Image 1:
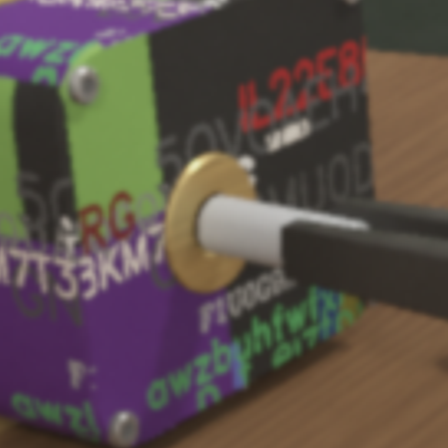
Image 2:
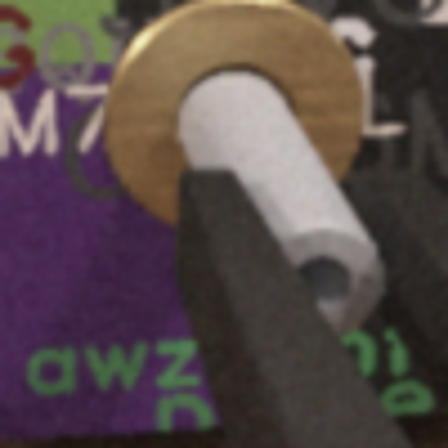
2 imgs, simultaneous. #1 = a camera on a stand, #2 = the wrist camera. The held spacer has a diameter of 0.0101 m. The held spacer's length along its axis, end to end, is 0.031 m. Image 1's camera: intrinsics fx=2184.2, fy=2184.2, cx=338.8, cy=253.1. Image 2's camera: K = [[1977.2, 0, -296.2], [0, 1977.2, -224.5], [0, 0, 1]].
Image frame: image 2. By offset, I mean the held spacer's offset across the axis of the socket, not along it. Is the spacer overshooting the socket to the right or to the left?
left

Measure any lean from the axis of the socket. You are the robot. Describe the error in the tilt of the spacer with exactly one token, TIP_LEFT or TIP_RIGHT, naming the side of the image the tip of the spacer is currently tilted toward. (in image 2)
TIP_RIGHT

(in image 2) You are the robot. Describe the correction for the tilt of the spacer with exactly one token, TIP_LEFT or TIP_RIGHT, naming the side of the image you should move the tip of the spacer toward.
TIP_LEFT
